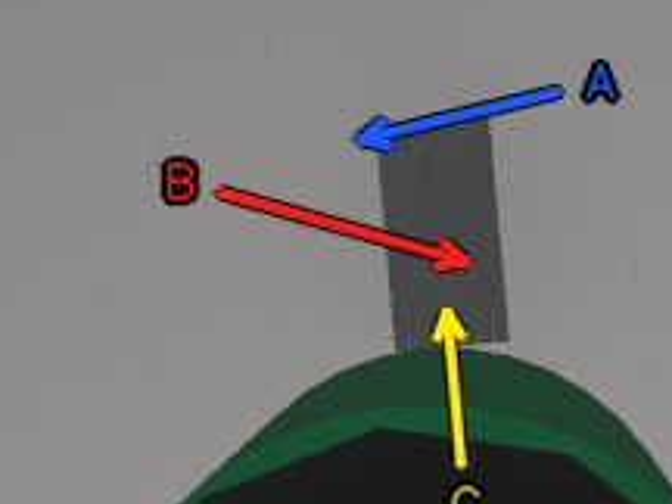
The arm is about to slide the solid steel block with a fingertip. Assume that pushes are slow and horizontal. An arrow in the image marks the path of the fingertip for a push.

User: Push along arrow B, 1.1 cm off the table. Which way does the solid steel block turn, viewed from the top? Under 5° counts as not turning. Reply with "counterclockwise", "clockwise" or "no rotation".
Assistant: counterclockwise
